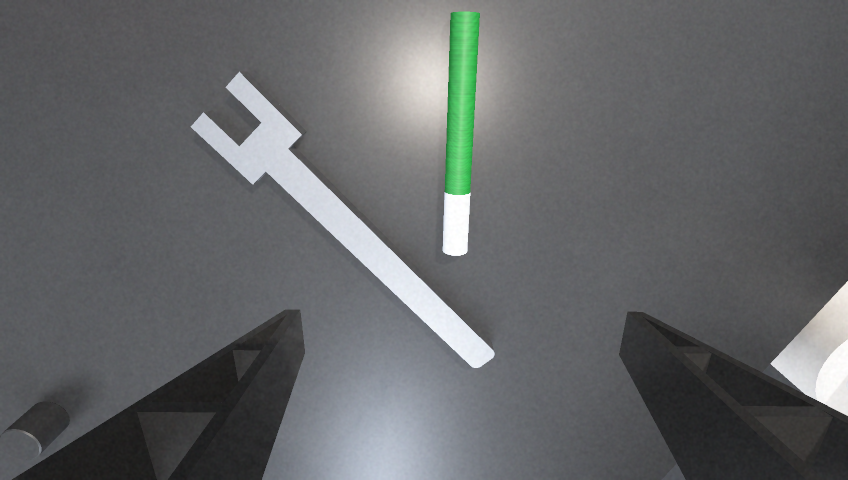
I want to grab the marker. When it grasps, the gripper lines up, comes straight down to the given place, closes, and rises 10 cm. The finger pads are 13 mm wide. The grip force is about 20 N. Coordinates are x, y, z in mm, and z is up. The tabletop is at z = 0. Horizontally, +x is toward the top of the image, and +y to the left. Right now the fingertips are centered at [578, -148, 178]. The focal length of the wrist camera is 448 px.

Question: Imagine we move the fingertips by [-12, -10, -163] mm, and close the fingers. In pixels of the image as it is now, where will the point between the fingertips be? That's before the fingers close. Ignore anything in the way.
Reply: [458, 199]

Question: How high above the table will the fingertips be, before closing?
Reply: 15 mm

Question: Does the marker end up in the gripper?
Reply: No
